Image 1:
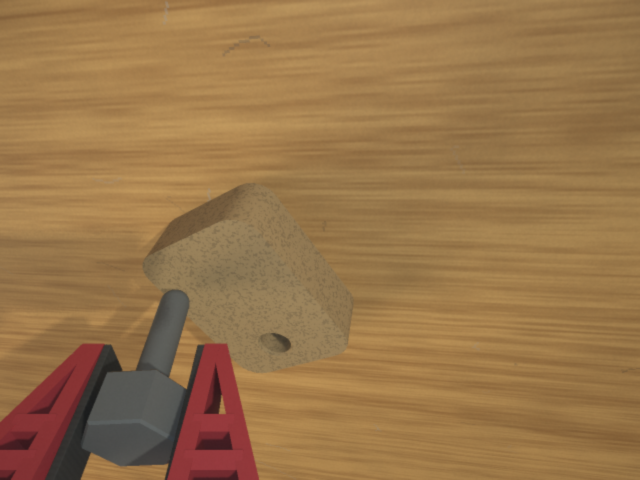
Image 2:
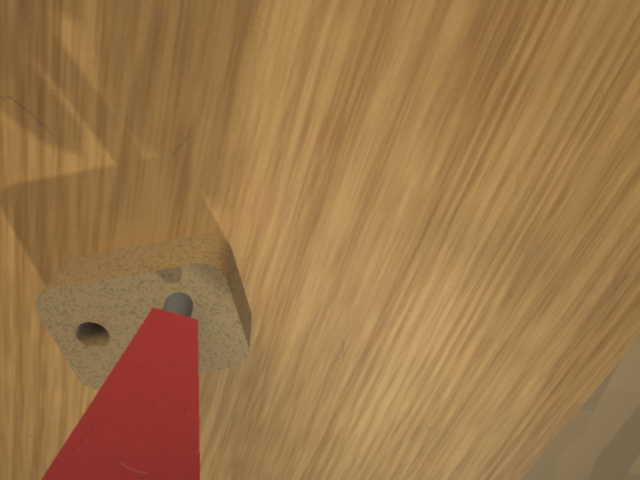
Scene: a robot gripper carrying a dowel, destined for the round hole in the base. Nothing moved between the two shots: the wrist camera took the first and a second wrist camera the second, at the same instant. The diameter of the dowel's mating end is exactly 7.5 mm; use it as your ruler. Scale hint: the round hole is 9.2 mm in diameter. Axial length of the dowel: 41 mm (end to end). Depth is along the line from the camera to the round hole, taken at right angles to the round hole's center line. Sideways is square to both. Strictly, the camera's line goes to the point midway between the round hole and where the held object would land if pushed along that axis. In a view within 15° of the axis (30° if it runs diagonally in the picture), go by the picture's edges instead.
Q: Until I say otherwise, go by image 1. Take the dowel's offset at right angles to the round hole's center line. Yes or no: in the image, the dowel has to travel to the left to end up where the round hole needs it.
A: No

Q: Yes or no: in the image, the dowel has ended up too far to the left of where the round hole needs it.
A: Yes

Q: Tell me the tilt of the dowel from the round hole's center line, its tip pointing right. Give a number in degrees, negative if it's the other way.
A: -9

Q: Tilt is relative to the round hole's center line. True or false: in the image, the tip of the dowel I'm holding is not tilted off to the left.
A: False

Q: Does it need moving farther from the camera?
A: Yes.

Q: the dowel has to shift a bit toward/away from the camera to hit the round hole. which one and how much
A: away, 10 mm

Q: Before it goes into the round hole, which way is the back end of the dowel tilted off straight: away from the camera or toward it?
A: The back end is tilted 4° toward the camera.

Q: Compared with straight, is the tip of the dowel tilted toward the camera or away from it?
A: The tip is tilted 4° away from the camera.
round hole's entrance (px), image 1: [275, 344]
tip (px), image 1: [178, 293]
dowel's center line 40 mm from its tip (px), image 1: [131, 439]
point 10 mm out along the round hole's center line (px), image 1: [266, 373]
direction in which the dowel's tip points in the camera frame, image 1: [0.00, -0.63, 0.78]
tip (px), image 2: [181, 296]
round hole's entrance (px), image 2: [91, 336]
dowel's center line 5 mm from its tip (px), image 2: [177, 310]
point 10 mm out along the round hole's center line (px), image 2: [77, 361]
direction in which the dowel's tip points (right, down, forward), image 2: [0.00, -0.63, 0.78]
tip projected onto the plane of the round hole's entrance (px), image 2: [183, 290]
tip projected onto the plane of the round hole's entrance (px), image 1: [182, 285]

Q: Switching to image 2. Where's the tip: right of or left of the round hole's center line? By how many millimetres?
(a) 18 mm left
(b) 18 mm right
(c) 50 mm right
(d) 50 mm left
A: b

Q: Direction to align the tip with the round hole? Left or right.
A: left
